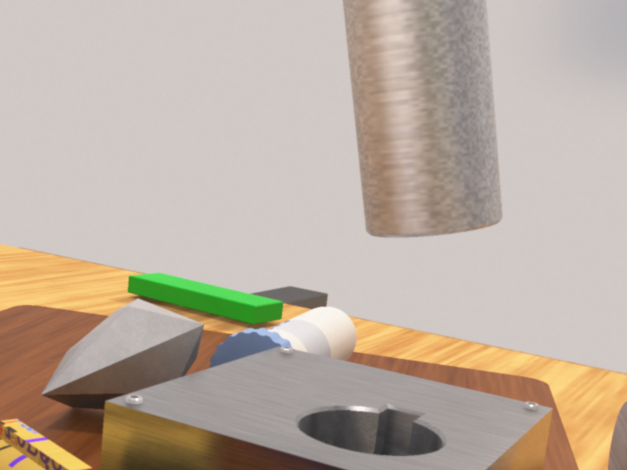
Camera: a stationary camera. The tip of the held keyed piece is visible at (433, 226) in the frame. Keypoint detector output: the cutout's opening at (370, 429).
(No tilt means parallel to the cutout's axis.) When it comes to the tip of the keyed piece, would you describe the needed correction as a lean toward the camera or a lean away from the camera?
Toward
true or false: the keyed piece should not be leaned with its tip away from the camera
true
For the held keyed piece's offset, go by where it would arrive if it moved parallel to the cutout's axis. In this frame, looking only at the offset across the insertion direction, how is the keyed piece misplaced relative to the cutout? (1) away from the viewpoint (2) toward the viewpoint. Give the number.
1
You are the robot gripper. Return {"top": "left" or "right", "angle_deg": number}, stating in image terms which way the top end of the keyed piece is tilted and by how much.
{"top": "left", "angle_deg": 13}
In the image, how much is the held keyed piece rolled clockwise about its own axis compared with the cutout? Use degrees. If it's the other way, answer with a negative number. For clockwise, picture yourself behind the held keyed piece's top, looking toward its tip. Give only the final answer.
4
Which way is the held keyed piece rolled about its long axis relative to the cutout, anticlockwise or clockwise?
Clockwise
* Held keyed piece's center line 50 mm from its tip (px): (418, 48)
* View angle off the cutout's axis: 73 degrees
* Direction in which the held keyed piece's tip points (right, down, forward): [0.12, 0.97, 0.19]
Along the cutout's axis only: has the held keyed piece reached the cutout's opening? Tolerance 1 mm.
No
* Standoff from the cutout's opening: 53.9 mm
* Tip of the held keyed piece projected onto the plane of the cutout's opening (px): (409, 406)
